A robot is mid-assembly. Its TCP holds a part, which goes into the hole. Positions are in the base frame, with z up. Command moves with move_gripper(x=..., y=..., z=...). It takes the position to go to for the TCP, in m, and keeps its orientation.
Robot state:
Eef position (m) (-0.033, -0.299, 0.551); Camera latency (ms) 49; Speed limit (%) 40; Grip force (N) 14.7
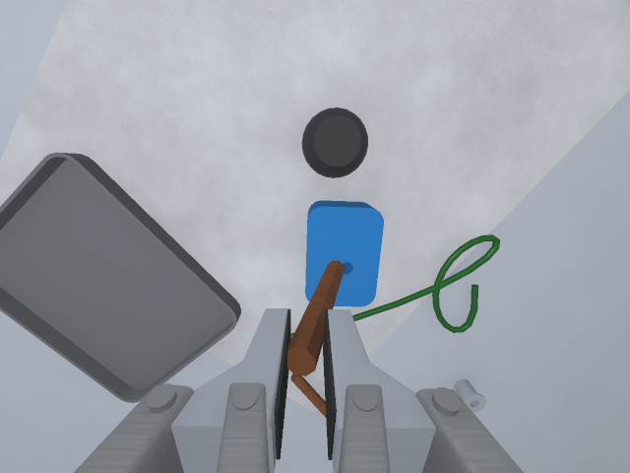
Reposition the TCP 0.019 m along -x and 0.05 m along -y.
move_gripper(x=-0.052, y=-0.349, z=0.551)
